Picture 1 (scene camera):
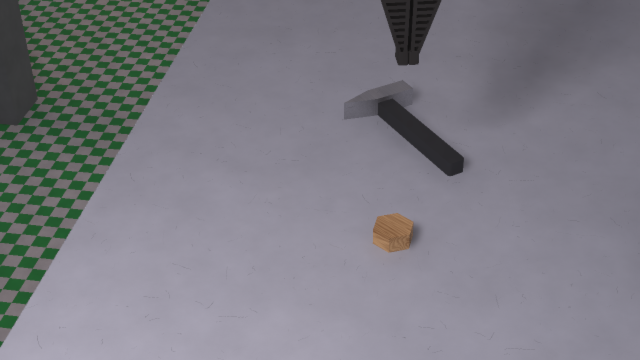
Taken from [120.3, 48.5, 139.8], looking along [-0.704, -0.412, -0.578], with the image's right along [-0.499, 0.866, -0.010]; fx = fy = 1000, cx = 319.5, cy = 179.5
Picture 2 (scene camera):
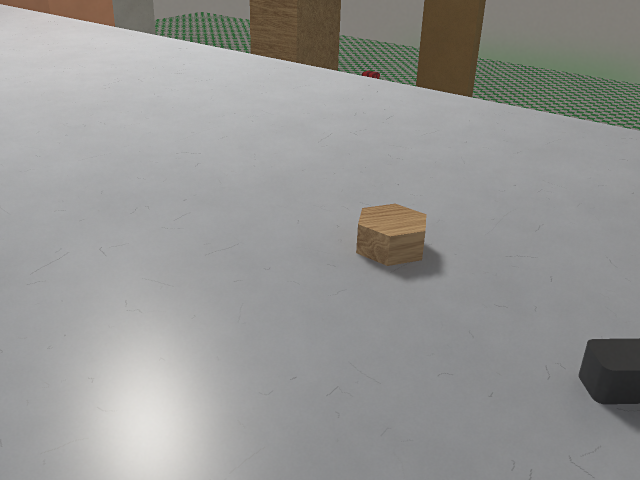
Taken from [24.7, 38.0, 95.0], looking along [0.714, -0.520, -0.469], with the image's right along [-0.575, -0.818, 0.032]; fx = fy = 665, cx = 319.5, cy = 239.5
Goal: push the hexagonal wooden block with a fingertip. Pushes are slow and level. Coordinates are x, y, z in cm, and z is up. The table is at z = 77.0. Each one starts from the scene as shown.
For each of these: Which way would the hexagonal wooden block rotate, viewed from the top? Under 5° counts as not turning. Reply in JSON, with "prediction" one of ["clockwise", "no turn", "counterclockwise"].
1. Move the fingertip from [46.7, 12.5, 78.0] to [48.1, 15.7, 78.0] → {"prediction": "clockwise"}
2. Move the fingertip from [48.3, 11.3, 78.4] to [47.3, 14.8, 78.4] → {"prediction": "clockwise"}
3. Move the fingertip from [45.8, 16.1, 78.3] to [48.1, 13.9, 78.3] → {"prediction": "counterclockwise"}
